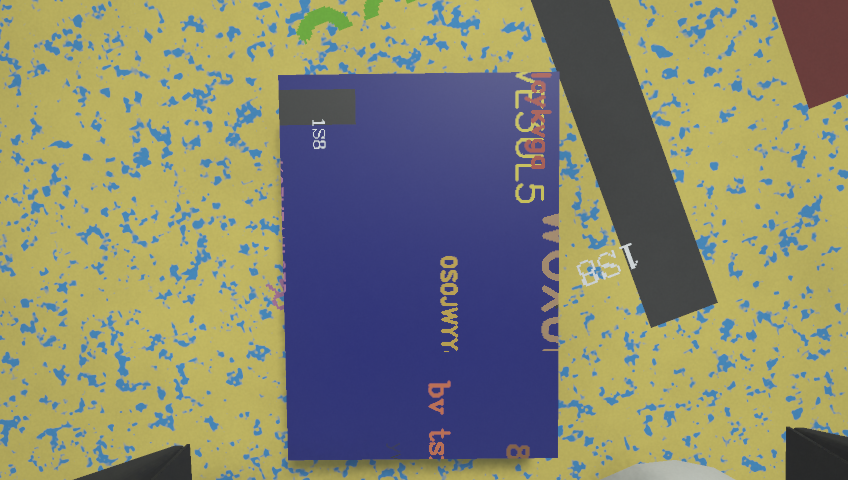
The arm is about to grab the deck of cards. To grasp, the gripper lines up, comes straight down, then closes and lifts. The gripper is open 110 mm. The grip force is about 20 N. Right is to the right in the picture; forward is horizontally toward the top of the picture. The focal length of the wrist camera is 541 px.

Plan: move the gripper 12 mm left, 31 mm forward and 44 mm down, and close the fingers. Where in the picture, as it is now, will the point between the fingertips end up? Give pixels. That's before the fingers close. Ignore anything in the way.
[425, 269]

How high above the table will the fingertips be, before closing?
13 mm

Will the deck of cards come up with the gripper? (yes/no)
yes
